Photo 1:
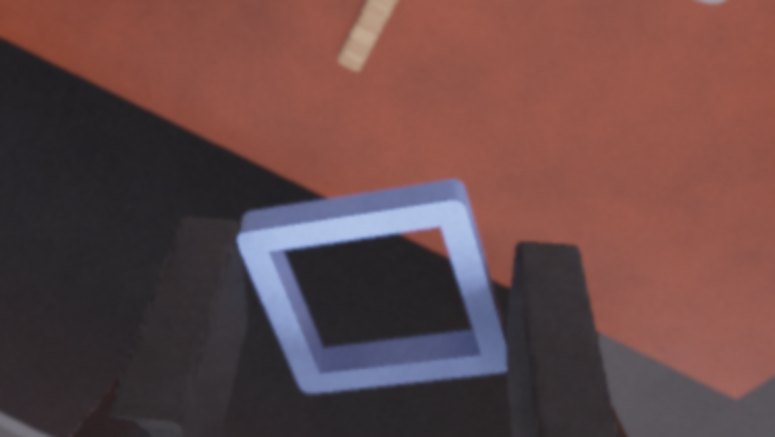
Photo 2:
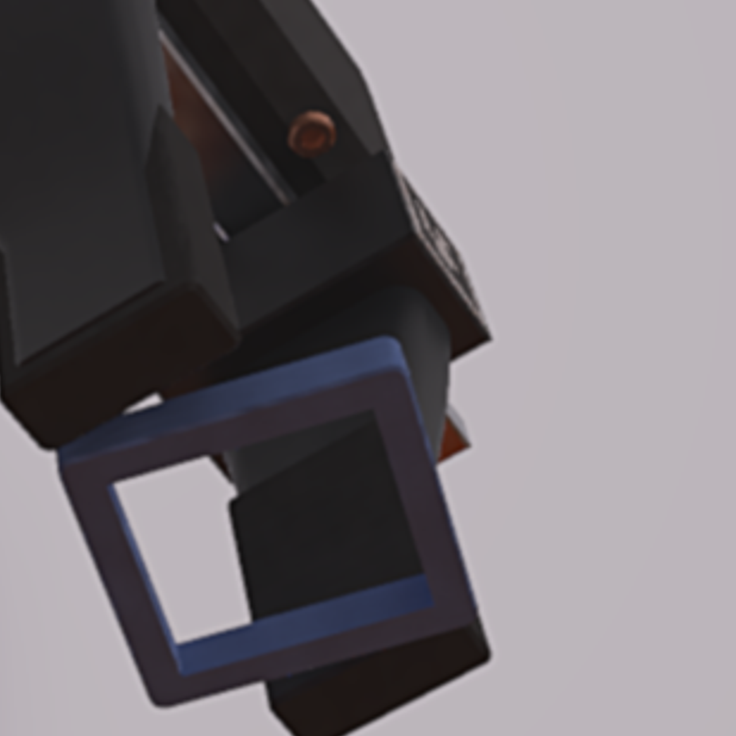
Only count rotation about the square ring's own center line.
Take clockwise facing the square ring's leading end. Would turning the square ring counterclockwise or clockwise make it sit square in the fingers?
counterclockwise
